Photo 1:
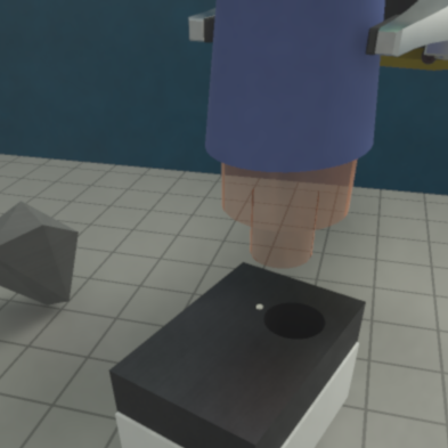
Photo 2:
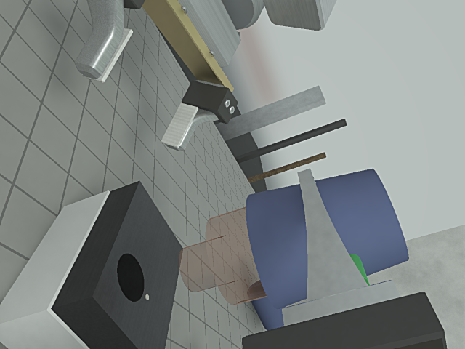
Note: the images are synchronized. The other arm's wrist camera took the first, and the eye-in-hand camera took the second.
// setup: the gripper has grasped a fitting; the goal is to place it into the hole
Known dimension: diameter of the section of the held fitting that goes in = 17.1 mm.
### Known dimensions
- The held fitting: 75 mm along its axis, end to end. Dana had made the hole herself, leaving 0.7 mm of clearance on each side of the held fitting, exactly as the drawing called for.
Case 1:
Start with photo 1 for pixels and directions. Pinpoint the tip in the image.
[280, 253]
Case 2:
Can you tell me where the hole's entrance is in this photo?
[294, 320]
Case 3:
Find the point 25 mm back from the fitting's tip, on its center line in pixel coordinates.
[287, 163]
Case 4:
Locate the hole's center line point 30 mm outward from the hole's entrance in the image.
[303, 228]
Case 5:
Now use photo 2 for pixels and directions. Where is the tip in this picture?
[188, 270]
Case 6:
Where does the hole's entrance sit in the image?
[131, 277]
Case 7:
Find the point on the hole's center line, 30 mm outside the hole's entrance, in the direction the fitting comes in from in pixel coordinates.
[202, 255]
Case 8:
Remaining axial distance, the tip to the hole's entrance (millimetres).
21.4 mm
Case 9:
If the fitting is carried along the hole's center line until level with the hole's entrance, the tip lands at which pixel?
[139, 284]
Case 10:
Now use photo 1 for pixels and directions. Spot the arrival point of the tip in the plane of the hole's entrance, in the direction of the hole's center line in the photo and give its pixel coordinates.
[275, 315]
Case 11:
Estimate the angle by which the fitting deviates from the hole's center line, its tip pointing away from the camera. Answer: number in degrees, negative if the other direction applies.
0
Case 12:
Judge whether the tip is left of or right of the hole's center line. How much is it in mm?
5.6 mm left
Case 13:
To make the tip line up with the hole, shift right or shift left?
Right
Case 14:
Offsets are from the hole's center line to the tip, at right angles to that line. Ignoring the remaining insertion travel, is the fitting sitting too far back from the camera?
Yes.
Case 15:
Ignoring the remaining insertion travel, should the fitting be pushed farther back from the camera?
No.
